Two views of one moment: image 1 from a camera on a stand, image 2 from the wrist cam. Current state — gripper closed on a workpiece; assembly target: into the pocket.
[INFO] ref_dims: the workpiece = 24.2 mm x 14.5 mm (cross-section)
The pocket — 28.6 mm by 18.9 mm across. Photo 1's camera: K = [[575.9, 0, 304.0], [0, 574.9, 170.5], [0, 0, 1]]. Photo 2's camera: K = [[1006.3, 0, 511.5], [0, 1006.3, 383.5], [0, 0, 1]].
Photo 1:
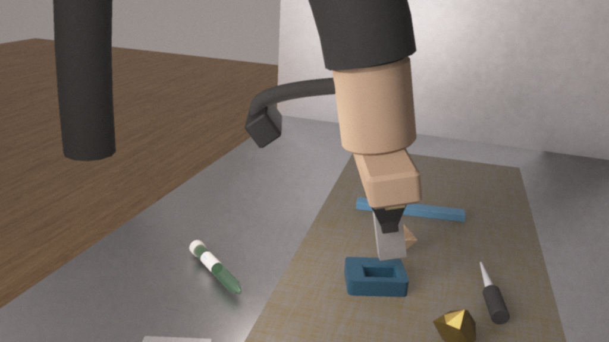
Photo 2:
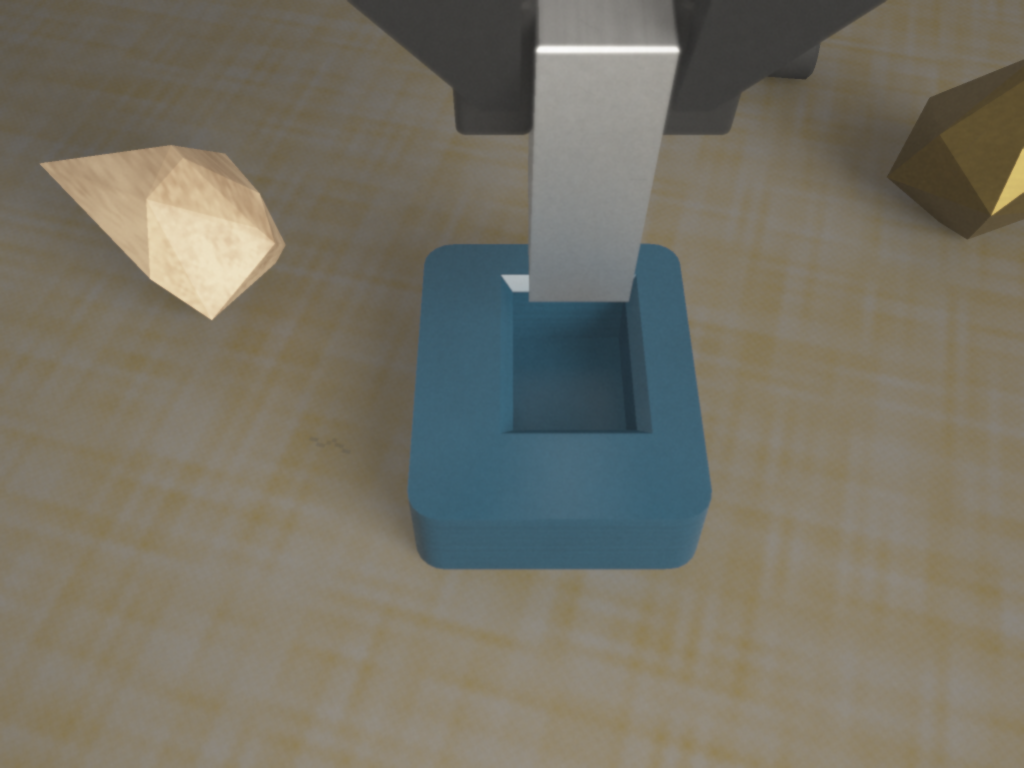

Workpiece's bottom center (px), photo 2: (576, 233)
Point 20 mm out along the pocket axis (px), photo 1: (382, 251)
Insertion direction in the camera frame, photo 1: [-0.05, 0.93, 0.36]
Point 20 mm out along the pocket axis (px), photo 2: (578, 260)
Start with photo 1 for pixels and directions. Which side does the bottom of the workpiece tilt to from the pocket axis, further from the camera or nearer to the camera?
Further
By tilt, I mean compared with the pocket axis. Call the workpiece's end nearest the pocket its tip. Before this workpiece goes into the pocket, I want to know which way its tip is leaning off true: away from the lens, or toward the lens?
Away from the lens
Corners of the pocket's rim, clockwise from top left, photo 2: (512, 283), (625, 283), (638, 422), (512, 422)
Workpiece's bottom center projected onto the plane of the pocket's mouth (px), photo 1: (389, 271)
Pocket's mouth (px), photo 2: (572, 349)
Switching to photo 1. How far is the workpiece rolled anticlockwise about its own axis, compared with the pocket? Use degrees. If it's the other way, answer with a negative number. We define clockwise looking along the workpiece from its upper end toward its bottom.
0.0
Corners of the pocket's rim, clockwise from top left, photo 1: (363, 265), (394, 266), (397, 276), (366, 275)
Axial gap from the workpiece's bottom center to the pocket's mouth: 16.9 mm
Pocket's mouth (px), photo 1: (380, 270)
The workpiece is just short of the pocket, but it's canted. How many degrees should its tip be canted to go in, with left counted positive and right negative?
+10.9°
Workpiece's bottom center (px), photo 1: (391, 255)
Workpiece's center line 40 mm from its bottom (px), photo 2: (596, 35)
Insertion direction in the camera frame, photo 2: [0.00, 0.61, 0.79]
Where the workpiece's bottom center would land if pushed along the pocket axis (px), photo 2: (571, 308)
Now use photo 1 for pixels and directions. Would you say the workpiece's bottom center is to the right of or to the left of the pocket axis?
Right
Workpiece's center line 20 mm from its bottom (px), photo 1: (389, 235)
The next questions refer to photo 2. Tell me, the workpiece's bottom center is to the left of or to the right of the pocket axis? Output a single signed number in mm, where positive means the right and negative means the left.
-0.5
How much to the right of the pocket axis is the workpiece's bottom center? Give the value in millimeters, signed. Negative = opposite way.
-0.5
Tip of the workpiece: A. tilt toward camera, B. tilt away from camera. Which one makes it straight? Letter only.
A
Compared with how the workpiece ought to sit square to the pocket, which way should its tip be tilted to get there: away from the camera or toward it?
Toward it
